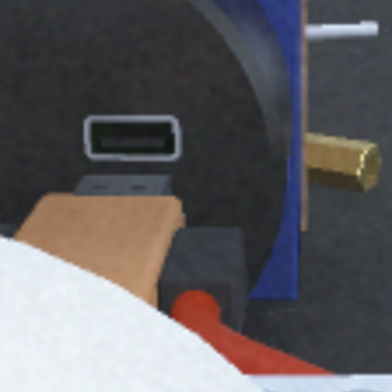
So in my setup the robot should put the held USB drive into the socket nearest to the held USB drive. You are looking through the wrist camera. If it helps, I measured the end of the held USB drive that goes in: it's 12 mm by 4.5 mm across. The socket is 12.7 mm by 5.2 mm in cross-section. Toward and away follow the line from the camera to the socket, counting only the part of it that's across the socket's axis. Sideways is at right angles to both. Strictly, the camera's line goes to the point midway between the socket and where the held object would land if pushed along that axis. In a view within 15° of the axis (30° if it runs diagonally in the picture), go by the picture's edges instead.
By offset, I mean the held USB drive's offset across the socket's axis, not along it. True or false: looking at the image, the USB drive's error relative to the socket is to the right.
True
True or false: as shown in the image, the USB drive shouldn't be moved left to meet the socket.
False
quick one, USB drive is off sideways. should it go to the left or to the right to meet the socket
to the left
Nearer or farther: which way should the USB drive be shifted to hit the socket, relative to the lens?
Nearer
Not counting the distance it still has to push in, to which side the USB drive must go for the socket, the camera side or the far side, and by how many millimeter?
To the camera side, 2.2 mm.
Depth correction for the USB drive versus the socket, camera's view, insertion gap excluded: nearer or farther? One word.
nearer
